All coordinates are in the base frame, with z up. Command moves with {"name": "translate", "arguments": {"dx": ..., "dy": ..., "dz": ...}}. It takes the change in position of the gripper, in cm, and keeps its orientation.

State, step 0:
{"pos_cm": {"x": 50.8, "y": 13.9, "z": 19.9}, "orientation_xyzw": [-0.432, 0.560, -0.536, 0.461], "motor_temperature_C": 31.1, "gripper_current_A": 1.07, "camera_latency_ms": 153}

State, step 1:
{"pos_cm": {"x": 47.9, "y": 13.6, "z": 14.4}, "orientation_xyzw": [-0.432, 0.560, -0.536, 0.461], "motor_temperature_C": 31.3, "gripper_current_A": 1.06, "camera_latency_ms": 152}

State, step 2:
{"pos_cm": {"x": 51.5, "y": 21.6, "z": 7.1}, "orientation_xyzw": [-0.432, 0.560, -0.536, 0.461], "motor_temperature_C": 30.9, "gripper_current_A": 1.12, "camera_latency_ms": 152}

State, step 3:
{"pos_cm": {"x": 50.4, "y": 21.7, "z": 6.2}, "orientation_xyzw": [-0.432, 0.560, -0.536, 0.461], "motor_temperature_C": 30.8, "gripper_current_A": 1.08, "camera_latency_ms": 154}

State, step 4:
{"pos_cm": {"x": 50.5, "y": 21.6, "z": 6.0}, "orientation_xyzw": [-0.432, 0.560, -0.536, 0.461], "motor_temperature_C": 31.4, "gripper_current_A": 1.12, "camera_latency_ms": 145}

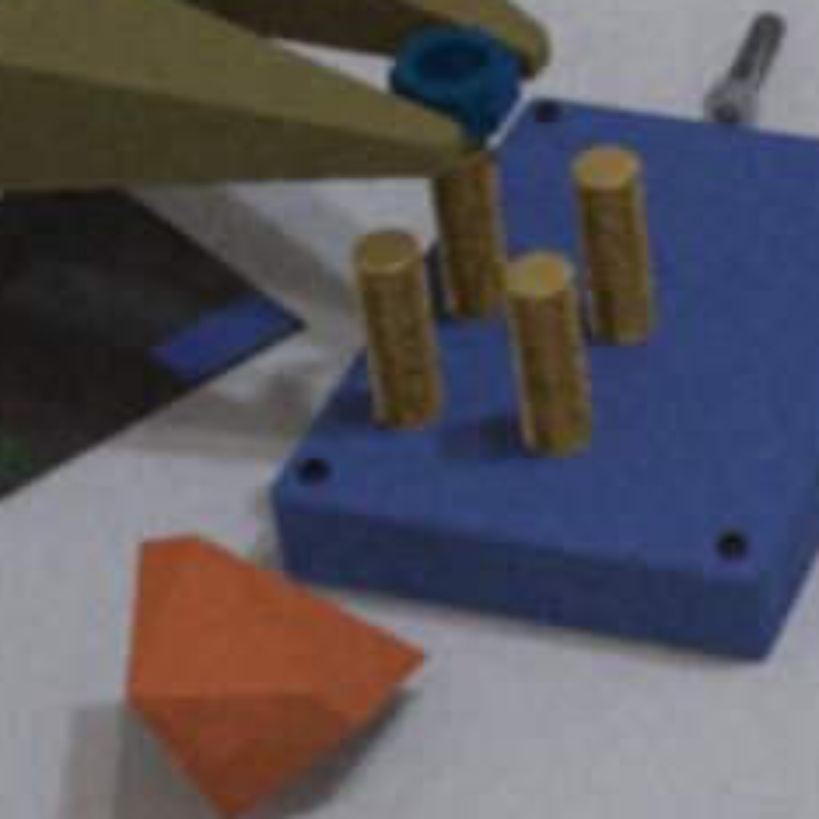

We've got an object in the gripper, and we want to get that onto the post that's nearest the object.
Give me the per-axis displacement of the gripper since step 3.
{"x": 0.1, "y": -0.1, "z": -0.2}

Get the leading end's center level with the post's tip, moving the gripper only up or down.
{"name": "translate", "arguments": {"dx": 0.0, "dy": 0.0, "dz": -0.6}}
